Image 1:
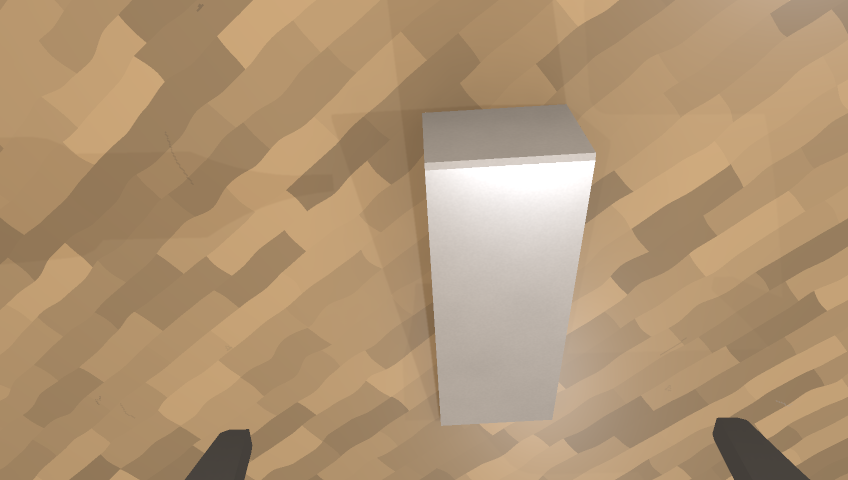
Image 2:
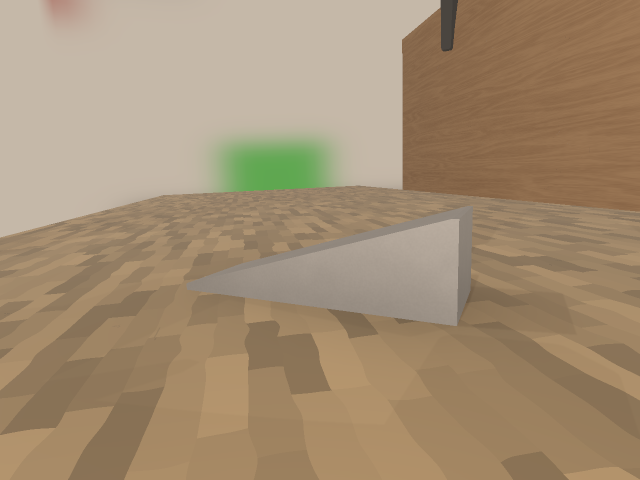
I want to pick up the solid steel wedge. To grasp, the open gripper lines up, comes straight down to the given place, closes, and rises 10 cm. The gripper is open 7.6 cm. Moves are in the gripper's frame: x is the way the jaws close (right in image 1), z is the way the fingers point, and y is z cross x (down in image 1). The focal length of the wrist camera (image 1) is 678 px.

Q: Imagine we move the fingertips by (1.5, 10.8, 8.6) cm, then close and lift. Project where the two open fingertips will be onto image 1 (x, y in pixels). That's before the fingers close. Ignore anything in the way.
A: (385, 472) and (599, 467)

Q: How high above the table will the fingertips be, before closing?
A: 1.8 cm

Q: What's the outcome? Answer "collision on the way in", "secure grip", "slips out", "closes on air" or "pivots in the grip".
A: closes on air
